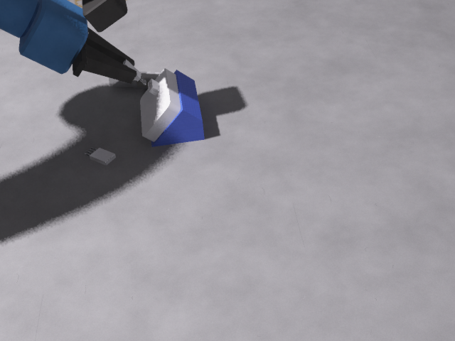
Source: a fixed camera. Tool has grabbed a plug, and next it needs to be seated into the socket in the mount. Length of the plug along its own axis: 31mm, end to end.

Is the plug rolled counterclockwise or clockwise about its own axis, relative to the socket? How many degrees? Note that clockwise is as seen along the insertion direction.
Can't tell exactly from this view: somewhere between 5° clockwise and 36° counterclockwise. A closer look or another angle would help.
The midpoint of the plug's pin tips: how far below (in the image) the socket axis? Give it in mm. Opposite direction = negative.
0.9
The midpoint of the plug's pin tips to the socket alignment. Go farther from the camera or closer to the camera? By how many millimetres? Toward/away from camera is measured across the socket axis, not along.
Unclear from this view: probably between 12.0 mm closer and 2.0 mm farther. A closer look or another angle would help.
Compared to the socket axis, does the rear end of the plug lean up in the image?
yes
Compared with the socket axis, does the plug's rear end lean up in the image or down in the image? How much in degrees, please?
up, 14°
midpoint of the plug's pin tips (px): [145, 83]
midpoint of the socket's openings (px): [149, 84]
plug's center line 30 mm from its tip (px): [125, 63]
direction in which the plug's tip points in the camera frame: [0.66, 0.63, 0.41]
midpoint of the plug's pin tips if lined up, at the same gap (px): [146, 83]
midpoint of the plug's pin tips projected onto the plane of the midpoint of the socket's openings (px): [149, 85]
